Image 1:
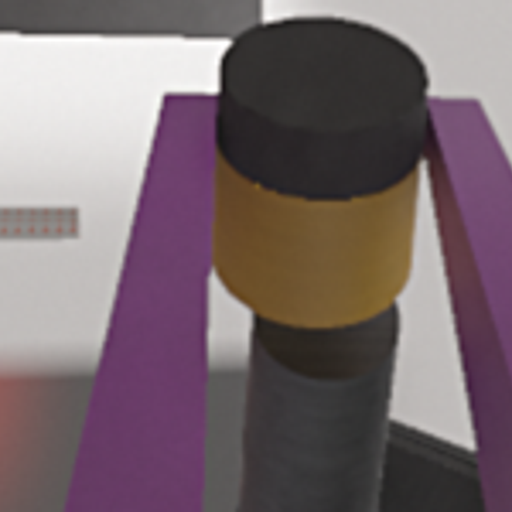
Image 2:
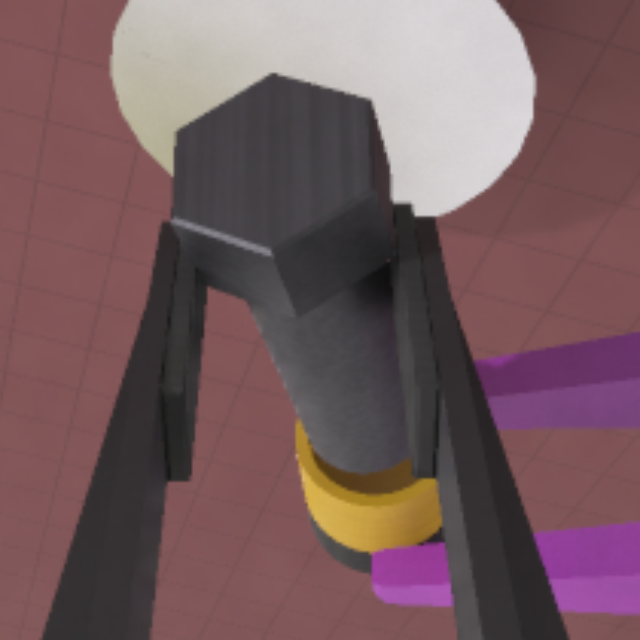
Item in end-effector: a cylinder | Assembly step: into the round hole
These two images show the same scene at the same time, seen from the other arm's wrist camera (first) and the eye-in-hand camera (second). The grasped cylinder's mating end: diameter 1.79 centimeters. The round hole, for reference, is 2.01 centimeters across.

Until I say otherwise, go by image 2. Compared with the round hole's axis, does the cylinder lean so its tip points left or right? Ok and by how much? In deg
Right, 8°
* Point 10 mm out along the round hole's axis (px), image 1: x=306, y=322
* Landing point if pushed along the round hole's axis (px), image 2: x=371, y=447
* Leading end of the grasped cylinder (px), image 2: x=368, y=415
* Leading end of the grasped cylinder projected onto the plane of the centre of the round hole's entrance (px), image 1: x=331, y=247
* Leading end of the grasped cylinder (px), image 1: x=326, y=314
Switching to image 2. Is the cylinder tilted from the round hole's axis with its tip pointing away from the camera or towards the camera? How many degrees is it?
Towards, 1°
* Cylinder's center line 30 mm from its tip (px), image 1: x=309, y=486
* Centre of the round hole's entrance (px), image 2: x=376, y=433
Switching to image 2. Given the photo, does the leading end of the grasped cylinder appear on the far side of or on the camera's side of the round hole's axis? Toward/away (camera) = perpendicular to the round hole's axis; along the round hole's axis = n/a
Camera's side
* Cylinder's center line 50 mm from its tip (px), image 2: x=287, y=199
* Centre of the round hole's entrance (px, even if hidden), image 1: x=311, y=250
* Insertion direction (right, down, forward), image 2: [0.10, 0.57, 0.82]
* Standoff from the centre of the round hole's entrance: 9.3 mm
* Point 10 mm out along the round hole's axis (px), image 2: x=372, y=398
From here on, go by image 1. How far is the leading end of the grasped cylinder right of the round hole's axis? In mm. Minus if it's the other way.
+2.3
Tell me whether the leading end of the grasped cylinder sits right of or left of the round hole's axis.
Right
